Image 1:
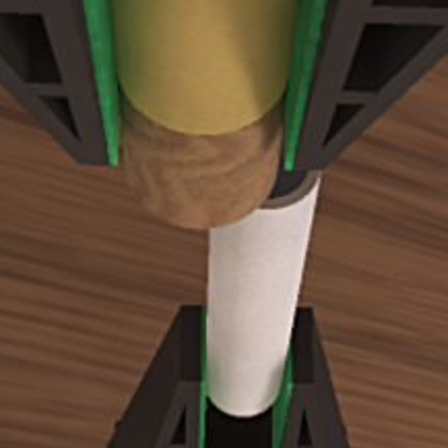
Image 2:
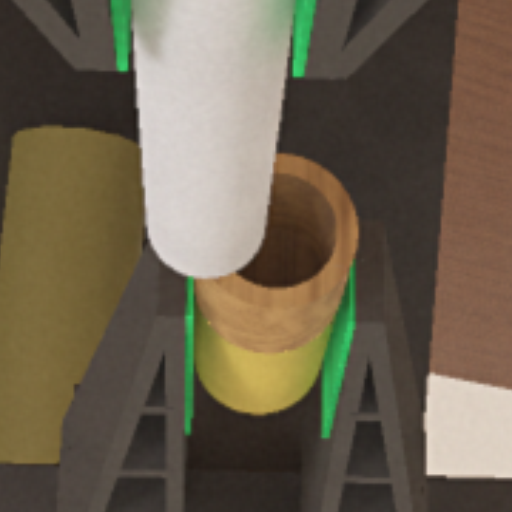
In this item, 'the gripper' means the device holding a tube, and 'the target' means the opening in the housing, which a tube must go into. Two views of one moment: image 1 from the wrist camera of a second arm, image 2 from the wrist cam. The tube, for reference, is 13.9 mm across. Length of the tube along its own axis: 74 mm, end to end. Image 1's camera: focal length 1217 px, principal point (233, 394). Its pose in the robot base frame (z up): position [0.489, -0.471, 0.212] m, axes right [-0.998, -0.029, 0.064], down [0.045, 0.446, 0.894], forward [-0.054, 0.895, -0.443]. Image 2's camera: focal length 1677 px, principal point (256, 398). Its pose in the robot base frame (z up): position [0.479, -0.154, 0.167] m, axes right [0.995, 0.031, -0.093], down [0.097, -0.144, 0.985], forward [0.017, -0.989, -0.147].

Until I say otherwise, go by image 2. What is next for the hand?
Shift the tube 8.4 mm to the right. Then guide it straight in.
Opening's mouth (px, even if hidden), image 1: (201, 161)
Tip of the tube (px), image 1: (267, 161)
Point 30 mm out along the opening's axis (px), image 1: (199, 270)
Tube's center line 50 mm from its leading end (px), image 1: (248, 326)
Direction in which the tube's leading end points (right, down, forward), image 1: [0.03, -0.37, -0.93]
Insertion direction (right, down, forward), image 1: [0.03, -0.37, -0.93]
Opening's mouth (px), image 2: (276, 230)
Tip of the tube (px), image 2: (206, 221)
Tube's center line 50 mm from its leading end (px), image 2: (212, 33)
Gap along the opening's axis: 0.6 mm
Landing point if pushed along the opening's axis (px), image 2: (206, 223)
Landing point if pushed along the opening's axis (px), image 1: (267, 158)
